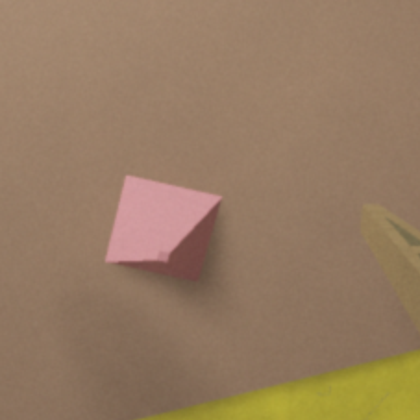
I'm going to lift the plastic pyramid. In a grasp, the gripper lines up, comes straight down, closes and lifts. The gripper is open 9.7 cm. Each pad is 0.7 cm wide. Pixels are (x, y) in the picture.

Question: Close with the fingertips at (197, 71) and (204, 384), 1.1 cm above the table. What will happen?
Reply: The fingers miss it, and close on air.
